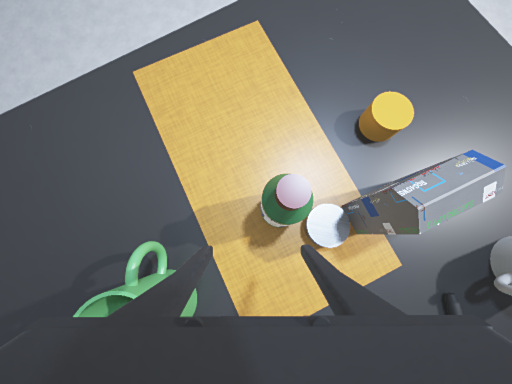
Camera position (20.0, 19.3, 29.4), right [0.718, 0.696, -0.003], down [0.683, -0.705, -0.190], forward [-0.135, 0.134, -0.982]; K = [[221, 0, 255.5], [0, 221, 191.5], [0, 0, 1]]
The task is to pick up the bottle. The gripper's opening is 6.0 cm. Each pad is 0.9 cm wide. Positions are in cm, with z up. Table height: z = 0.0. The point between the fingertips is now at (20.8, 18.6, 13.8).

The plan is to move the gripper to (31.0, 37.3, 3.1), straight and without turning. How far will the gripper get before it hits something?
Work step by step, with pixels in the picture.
Path of the gripper's tip: (256, 250) to (425, 190)
Height above the table: 13.8 cm to 3.1 cm
After 10.0 cm, a finger hits the carton at (393, 213).
Answer: About 10.0 cm
